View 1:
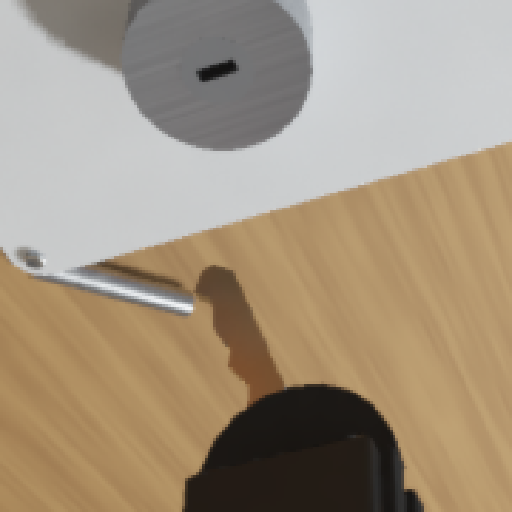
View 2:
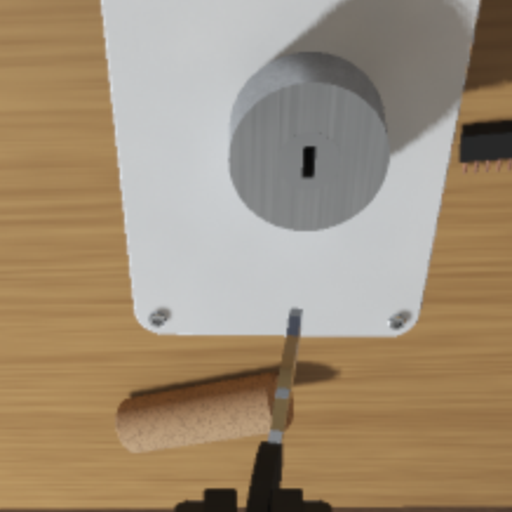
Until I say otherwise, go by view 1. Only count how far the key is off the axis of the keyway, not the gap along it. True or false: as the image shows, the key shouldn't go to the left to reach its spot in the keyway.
False
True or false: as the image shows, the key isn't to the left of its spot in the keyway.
True
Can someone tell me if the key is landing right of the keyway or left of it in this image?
It's landing right of it.
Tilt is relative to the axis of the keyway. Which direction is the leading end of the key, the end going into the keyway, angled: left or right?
left
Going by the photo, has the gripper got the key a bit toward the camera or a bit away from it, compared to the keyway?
A bit away from the camera, 3.3 mm.
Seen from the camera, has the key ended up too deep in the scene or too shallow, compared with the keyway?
Too deep
